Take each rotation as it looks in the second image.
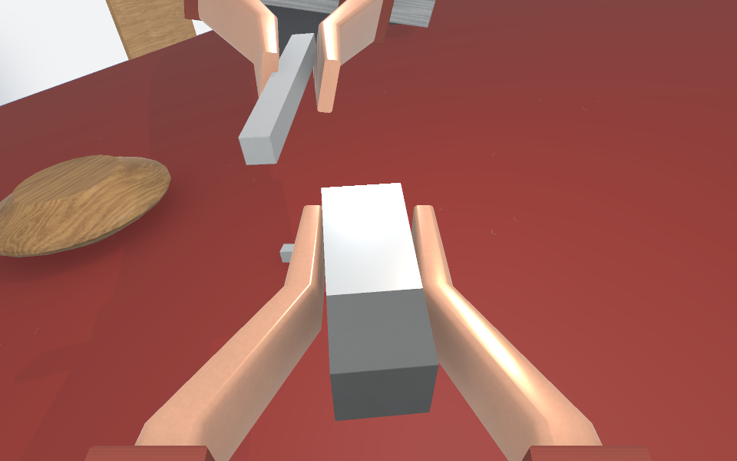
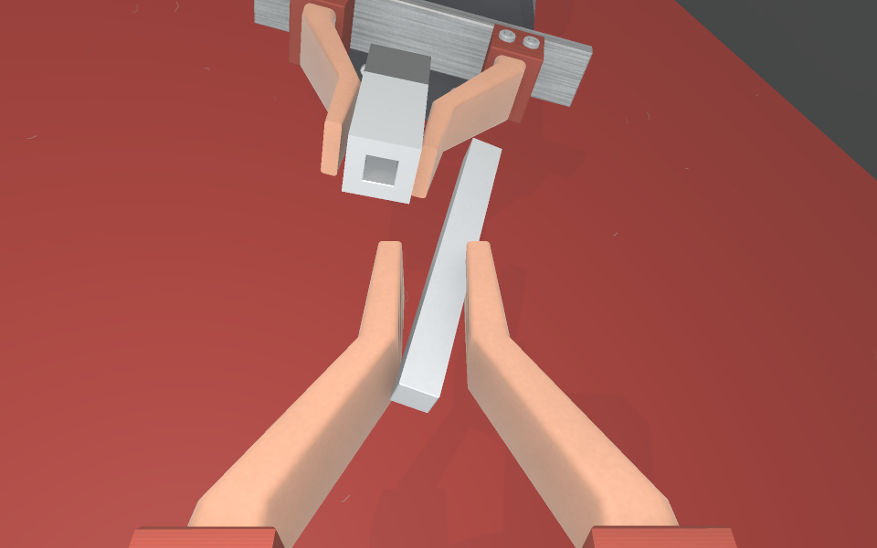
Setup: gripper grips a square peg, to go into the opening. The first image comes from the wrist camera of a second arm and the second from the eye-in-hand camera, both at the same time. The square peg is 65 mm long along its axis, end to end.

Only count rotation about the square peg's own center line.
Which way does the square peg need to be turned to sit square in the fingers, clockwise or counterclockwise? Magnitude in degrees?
16 degrees counterclockwise
